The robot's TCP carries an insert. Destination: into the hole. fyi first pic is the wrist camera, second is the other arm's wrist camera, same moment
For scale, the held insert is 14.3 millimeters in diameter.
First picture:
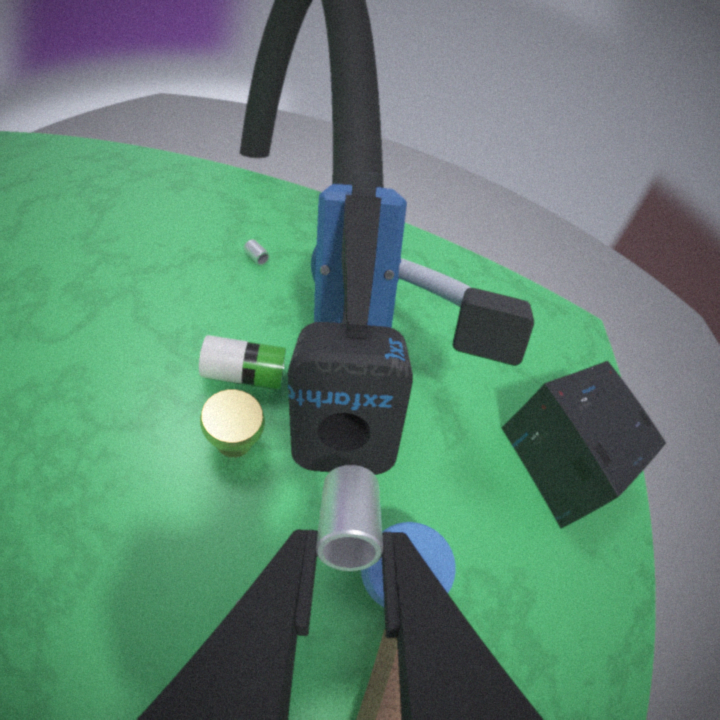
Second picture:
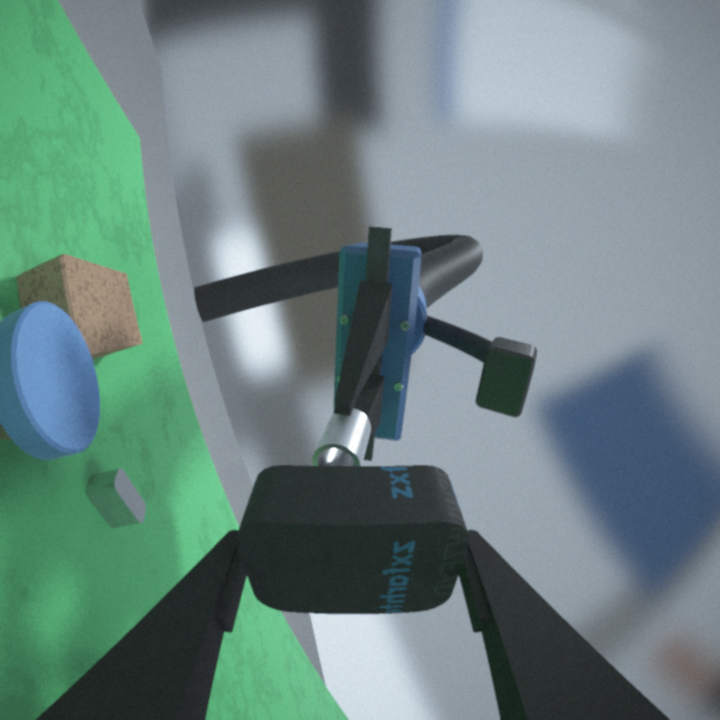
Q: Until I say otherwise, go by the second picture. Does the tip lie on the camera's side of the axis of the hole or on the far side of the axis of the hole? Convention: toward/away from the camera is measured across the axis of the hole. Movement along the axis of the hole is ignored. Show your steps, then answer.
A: The second picture: tip at [336, 464], hole at [341, 516]
The first picture: tip at [351, 486], hole at [344, 433]
Let g be the gap along the axis, d the offset away from the second picture's camera, and s the offset to the right in the second picture
s ≈ -2.1 mm
In the second picture it looks 14.9 mm out along the axis: 0.71 g - 0.7 d - 0.01 s = 14.9
In the first picture it looks 2.6 mm across the axis (right is positive): -1.0 d - 0.04 s = 2.6
Solving: g = 18.5 mm, d = -2.5 mm
Answer: camera's side

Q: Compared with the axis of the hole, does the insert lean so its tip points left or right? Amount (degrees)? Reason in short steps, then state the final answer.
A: Tip at [336, 464]
20 mm back along its center line: [348, 429]
If it were straight, that would be at [338, 428]
The difference has a component of 10.4 px right
At about 3.0 px/mm, that's 10.4 / 3.0 = 3.5 mm
Its back end leans asin(3.5 / 20) = 10° that way, so its tip points left
Answer: left, 10°
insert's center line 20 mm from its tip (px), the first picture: [349, 545]
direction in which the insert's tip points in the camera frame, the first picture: [0.01, -0.35, 0.94]
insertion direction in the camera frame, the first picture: [0.02, -0.51, 0.86]
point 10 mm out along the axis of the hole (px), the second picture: [342, 490]
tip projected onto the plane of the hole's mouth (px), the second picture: [333, 508]
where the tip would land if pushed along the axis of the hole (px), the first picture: [352, 438]

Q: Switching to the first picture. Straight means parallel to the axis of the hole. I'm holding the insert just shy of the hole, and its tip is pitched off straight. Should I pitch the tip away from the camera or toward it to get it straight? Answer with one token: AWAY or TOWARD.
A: TOWARD

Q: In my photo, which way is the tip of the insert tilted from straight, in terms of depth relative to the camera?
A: Away from the camera
